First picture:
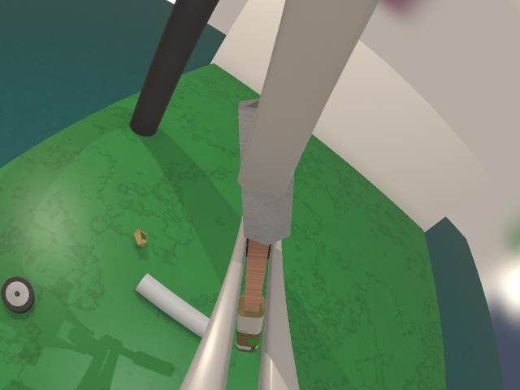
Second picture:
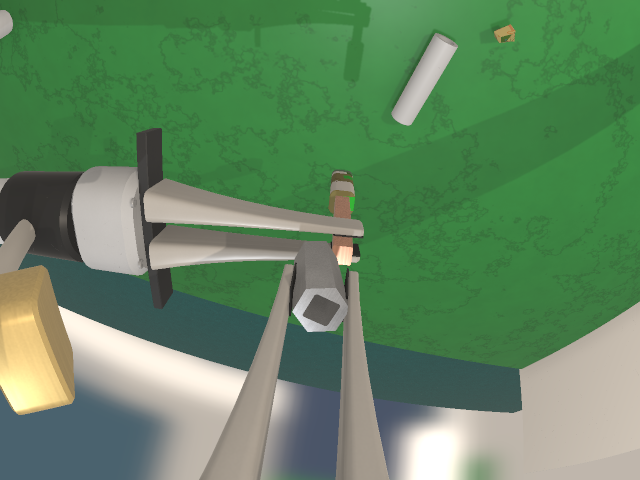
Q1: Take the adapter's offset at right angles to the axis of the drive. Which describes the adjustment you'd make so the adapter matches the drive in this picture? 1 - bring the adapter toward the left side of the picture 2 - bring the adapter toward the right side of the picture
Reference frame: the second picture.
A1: 2
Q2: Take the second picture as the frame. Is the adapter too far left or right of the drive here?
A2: left
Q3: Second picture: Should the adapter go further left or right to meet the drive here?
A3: right
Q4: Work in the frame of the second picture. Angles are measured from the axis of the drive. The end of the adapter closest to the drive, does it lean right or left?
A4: It leans left.
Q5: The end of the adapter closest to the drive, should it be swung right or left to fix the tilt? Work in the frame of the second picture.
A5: It should be swung right.
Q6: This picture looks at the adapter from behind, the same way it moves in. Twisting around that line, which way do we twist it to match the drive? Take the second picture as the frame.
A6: Counterclockwise.
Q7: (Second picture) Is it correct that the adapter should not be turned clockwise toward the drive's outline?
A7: Yes
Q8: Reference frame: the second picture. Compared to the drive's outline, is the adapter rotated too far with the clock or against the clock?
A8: with
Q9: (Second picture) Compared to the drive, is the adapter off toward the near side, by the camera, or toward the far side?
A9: Toward the far side, 1.8 mm.
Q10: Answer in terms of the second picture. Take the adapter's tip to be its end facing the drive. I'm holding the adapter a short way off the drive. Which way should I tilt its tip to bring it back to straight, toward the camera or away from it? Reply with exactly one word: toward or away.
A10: toward
